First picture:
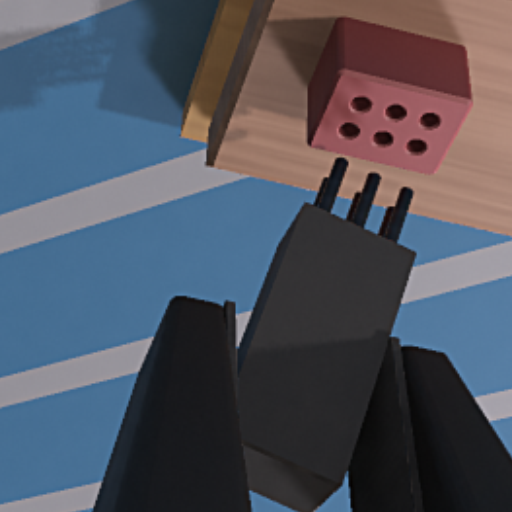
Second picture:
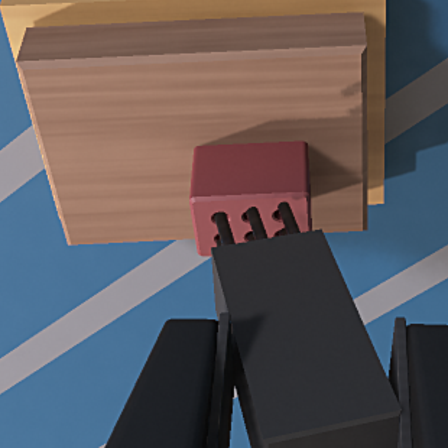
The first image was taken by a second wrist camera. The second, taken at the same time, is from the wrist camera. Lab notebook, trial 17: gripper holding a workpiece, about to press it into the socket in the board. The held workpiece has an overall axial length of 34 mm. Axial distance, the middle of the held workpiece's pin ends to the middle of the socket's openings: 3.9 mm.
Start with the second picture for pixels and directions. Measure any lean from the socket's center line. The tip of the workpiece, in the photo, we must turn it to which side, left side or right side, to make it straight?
right

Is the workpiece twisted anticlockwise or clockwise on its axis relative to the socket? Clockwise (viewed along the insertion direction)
Clockwise

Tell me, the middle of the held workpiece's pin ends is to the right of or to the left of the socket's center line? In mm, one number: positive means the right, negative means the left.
+0.1

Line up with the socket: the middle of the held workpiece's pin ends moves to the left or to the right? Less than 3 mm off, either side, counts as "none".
none

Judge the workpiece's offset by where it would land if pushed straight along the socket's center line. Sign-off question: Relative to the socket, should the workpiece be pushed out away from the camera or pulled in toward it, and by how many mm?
Out away from the camera, 4.8 mm

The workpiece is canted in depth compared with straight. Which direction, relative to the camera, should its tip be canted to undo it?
Toward the camera

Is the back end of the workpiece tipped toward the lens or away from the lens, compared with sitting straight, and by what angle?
Toward the lens, 13°

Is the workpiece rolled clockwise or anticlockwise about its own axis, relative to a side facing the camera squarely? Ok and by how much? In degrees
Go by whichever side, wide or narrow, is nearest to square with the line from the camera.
13 degrees clockwise
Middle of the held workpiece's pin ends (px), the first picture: (367, 186)
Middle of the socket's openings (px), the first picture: (388, 126)
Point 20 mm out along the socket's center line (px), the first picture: (396, 274)
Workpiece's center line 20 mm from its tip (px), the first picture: (310, 349)
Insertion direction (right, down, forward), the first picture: [0.08, -0.75, 0.65]
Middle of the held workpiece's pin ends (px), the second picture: (253, 225)
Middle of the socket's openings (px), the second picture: (252, 227)
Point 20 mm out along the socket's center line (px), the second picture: (248, 377)
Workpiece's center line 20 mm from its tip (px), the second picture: (295, 348)
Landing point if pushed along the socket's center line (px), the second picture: (253, 199)
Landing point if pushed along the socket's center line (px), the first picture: (366, 160)

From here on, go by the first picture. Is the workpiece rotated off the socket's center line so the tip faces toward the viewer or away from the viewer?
Toward

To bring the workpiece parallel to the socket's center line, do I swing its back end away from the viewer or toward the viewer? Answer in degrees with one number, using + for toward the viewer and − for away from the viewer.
+6
